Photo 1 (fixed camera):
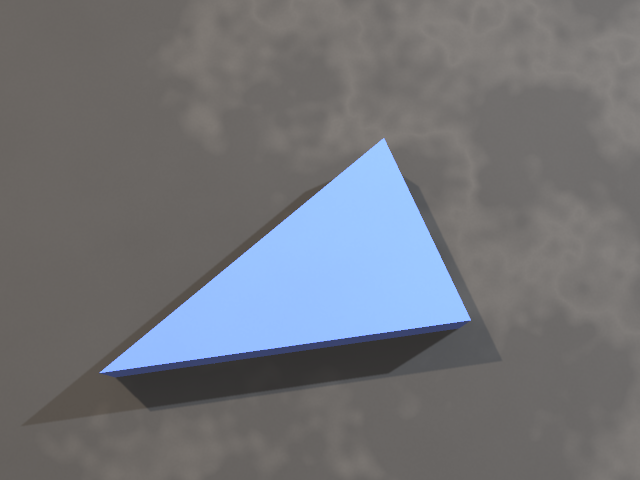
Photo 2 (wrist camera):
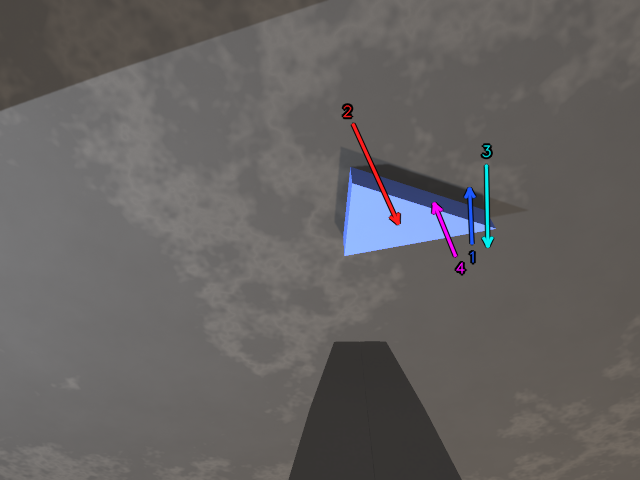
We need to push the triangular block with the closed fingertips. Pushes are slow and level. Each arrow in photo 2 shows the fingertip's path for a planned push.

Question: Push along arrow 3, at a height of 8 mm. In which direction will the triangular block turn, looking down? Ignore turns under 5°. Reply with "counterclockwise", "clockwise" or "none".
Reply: clockwise
